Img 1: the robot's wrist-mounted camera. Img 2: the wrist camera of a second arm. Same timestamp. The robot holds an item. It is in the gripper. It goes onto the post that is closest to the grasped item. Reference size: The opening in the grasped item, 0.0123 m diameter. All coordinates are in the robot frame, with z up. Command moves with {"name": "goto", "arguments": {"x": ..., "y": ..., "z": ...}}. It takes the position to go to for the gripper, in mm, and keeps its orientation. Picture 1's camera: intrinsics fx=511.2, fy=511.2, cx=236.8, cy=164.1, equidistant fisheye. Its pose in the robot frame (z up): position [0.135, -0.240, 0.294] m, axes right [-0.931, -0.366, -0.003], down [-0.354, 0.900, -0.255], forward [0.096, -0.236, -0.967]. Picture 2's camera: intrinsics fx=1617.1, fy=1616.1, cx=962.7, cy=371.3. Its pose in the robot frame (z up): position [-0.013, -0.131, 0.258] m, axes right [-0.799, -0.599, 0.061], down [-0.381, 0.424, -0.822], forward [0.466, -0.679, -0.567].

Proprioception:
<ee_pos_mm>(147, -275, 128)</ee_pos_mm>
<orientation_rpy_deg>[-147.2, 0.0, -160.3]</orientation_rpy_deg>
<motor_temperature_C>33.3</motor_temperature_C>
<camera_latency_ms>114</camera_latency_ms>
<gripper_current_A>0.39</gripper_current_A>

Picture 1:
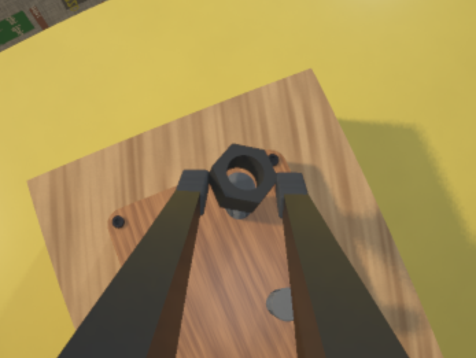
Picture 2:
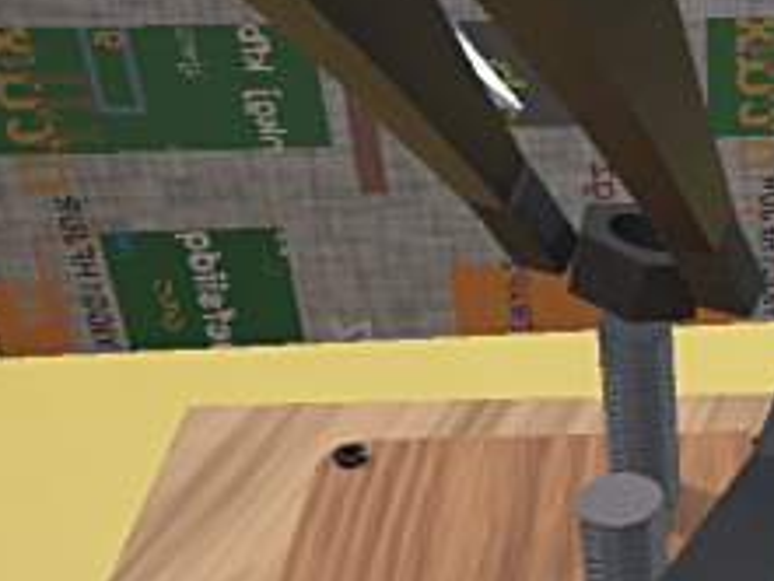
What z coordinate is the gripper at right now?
128
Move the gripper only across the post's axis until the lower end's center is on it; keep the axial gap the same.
{"name": "goto", "arguments": {"x": 147, "y": -275, "z": 128}}
